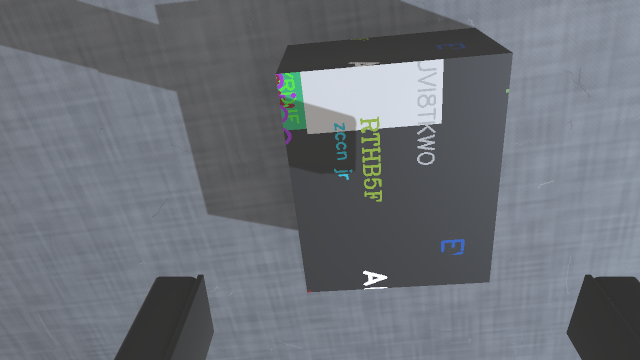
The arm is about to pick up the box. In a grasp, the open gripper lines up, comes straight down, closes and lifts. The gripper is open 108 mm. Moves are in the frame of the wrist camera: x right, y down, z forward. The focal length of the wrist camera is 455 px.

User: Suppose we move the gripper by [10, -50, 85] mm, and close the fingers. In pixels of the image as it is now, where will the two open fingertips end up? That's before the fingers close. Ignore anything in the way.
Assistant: [272, 153] and [496, 151]

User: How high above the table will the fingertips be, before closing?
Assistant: 14 mm

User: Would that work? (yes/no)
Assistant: yes
